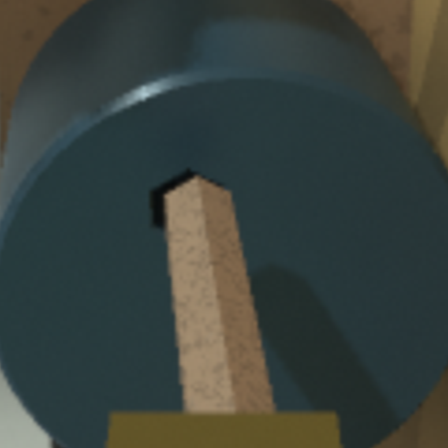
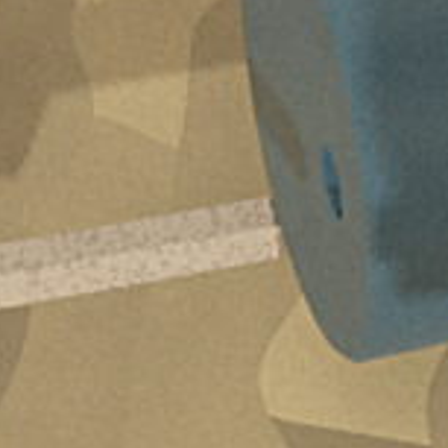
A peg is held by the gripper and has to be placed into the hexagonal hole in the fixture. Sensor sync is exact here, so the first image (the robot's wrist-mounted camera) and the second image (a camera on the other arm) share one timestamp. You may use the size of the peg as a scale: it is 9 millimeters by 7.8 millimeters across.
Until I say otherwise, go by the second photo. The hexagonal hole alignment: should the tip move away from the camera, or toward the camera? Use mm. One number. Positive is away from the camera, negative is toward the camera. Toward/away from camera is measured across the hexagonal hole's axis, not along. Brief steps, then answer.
The second photo: tip at (275, 227), hexagonal hole at (330, 182)
The first photo: tip at (197, 207), hexagonal hole at (189, 208)
Let g be the gap along the axis, d the offset away from the second photo's camera, and s the offset downward in the second photo
s ≈ 4.3 mm
In the second photo it looks 8.0 mm out along the axis: 0.98 g + 0.21 d = 8.0
In the first photo it looks 1.0 mm across the axis (right is positive): 0.76 d + 0.65 s = 1.0
Solving: g = 8.7 mm, d = -2.4 mm
Answer: 2.4

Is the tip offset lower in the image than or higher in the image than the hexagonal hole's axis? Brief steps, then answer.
Tip at (275, 227), hexagonal hole at (330, 182)
Gap along the axis ≈ 8.7 mm
Pushed straight in, it lands at (340, 214)
Its miss has a component of 33.2 px down in the image
Scale that way ≈ 7.77 px/mm
Offset = 33.2 / 7.77 = 4.3 mm
Answer: Lower
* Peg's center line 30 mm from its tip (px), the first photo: (220, 359)
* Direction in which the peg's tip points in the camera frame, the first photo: [-0.10, -0.35, 0.93]
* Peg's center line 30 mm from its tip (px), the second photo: (43, 269)
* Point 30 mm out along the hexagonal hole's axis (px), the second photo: (103, 228)
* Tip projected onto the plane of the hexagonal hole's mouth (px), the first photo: (191, 174)
